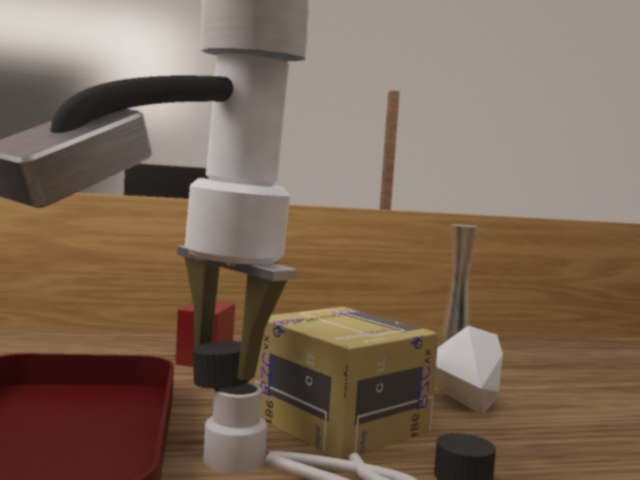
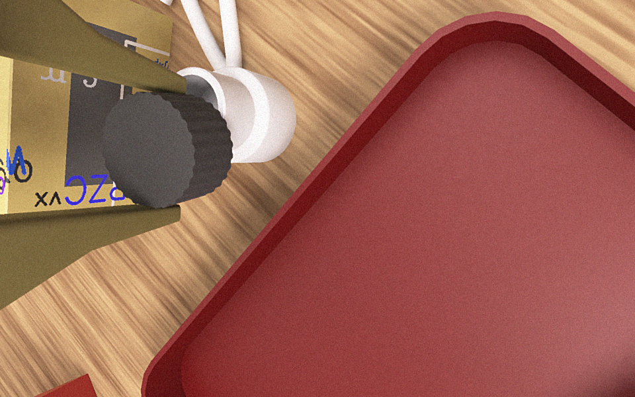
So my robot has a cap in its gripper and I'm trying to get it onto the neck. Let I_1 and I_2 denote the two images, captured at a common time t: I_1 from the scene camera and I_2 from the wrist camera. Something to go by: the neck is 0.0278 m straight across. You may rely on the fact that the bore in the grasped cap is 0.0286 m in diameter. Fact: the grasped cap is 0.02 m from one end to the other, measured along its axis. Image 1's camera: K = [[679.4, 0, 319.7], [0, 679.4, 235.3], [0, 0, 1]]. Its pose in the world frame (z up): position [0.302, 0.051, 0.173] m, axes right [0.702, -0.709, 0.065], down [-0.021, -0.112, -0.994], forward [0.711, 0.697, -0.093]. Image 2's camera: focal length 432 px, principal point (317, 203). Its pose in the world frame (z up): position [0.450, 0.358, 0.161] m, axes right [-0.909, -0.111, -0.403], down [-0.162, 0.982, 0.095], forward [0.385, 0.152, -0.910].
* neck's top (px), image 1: (238, 388)
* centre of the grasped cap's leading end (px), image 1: (222, 380)
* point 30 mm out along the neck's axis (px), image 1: (241, 338)
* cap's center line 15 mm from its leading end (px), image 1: (221, 355)
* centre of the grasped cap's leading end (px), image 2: (189, 146)
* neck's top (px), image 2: (190, 109)
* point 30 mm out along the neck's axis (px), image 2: (116, 98)
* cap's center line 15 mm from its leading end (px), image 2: (157, 150)
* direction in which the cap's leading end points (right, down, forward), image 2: [0.36, -0.19, 0.91]
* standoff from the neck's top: 2.0 mm
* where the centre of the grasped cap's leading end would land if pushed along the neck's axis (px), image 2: (193, 146)
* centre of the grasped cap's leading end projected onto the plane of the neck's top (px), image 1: (222, 383)
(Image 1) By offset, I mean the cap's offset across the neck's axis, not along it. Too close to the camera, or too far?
Too far.
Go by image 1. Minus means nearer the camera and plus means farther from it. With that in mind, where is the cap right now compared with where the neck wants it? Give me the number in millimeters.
+8.3 mm
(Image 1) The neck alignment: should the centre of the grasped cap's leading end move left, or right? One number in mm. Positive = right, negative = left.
9.4
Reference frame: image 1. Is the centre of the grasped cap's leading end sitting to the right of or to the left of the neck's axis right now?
left
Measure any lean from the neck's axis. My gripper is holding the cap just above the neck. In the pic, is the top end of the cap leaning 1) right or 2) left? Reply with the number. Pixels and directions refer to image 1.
2
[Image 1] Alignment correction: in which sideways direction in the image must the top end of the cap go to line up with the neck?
Right
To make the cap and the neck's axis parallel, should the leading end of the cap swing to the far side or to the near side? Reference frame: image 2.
near side
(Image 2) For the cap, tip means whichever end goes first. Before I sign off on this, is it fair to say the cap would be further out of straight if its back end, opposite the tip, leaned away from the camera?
No
